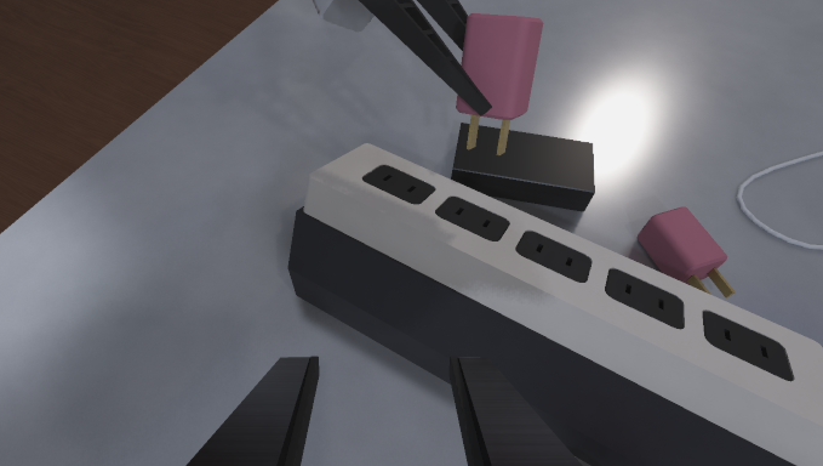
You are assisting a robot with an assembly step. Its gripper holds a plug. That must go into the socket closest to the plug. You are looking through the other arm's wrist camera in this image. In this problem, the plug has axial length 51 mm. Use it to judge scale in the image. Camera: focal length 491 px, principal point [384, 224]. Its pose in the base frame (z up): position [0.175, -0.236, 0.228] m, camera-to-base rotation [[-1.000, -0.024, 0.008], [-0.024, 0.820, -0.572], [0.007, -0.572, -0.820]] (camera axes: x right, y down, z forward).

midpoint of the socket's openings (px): [473, 217]
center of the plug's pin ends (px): [485, 151]
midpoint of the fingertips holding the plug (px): [499, 104]
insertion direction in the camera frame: [-0.22, 0.81, 0.54]
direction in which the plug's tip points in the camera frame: [-0.07, 0.92, 0.39]
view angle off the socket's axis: 61°
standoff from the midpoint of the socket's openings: 29.9 mm
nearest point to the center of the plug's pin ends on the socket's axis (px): [496, 156]
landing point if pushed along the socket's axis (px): [463, 212]

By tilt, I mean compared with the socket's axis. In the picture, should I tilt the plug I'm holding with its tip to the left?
Yes

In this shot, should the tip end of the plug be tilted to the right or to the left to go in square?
It should be tilted to the left.

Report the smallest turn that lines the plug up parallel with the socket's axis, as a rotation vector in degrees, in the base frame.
[-10, -7, -5]

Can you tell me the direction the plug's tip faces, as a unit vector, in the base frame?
[0.05, 0.53, -0.85]

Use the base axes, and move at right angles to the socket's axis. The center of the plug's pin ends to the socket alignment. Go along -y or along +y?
+y

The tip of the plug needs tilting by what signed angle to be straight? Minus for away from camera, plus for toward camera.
-7°

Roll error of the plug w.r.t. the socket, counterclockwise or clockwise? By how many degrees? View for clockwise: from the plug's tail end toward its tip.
4° clockwise

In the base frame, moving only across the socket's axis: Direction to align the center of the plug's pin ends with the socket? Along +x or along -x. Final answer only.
-x
